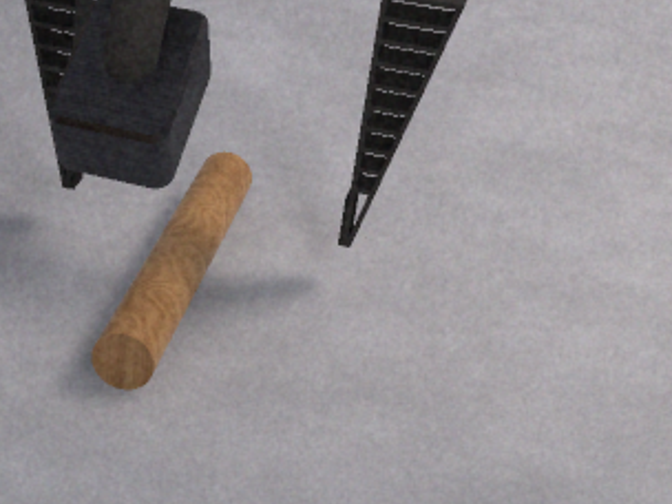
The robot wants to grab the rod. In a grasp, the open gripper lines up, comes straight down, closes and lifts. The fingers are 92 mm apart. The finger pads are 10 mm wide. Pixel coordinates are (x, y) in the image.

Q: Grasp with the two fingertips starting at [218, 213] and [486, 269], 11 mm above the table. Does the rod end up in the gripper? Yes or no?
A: No
